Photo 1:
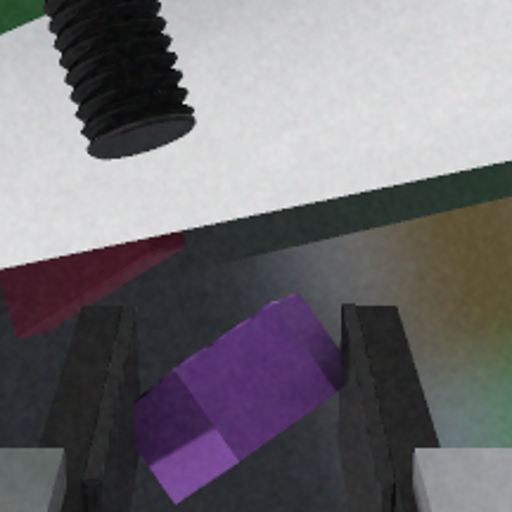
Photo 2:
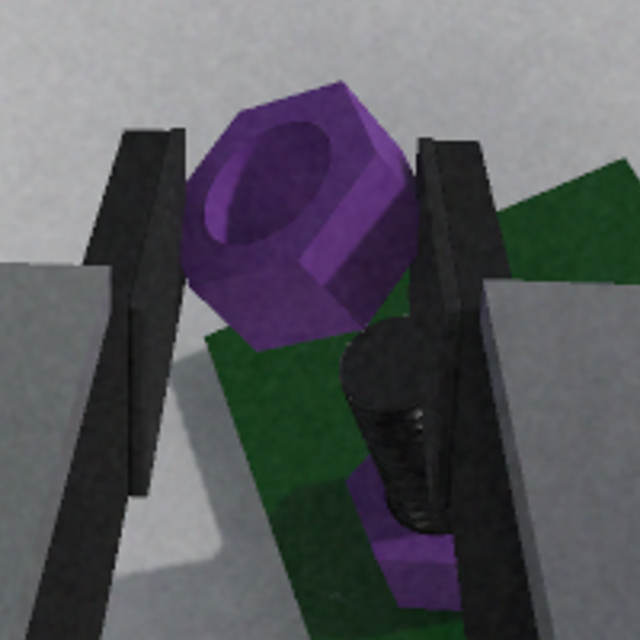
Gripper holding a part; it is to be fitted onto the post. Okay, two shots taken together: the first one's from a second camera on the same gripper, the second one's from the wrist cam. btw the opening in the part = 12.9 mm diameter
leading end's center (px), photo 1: [208, 352]
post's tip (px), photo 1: [143, 140]
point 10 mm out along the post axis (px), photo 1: [172, 232]
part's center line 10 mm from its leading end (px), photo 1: [267, 437]
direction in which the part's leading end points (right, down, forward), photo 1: [-0.57, -0.82, 0.05]
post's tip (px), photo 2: [394, 359]
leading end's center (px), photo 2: [332, 251]
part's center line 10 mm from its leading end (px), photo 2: [268, 183]
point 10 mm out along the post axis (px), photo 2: [368, 296]
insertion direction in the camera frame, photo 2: [0.28, 0.64, 0.71]
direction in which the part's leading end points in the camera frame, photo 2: [0.55, 0.57, 0.61]
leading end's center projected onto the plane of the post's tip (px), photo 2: [396, 407]
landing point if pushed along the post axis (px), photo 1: [137, 128]
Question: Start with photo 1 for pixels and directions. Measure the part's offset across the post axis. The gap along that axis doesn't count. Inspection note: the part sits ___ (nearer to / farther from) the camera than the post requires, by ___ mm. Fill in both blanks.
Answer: Nearer to, 5.8 mm
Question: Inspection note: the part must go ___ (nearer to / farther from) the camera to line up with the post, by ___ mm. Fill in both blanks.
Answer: Farther from, 5.8 mm
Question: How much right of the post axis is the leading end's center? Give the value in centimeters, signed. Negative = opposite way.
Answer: -0.02
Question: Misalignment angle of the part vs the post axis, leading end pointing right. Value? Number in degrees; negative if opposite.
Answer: -18
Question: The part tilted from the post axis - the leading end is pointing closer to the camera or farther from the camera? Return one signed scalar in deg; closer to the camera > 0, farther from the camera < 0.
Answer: 0
